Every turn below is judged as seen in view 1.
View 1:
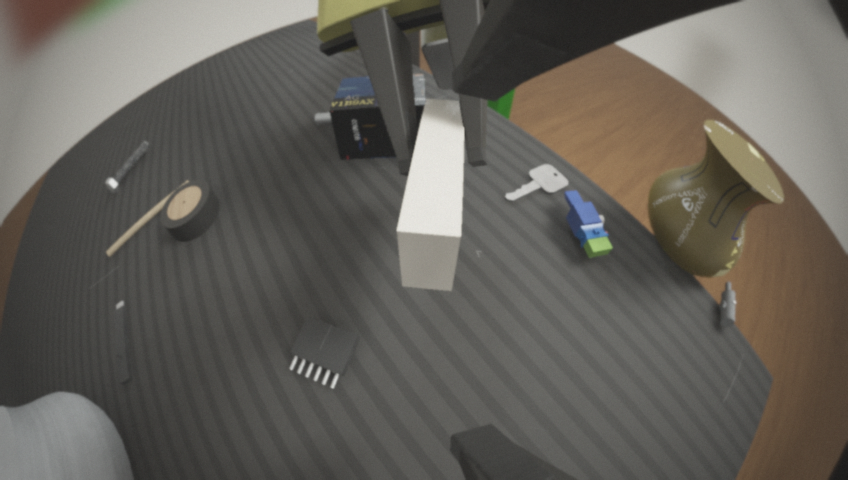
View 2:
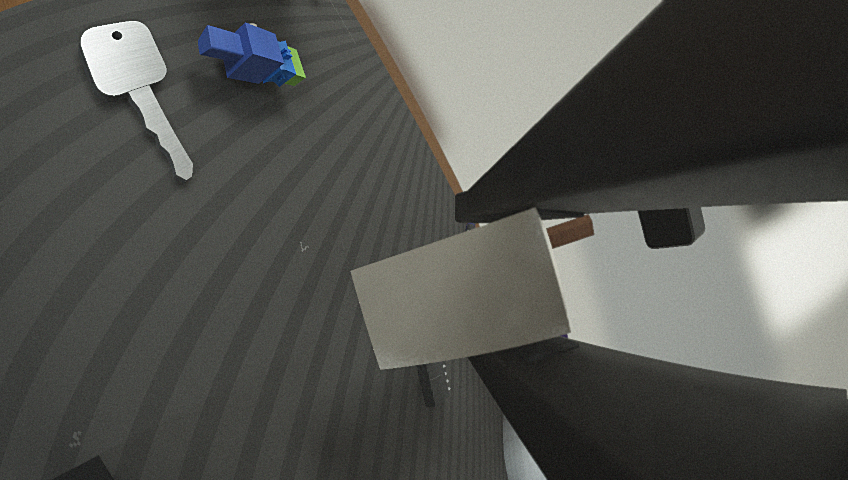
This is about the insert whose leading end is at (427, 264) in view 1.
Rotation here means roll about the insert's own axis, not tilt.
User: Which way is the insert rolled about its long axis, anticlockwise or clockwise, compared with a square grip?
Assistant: Clockwise
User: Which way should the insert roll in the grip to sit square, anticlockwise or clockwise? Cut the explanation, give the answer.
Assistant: Anticlockwise
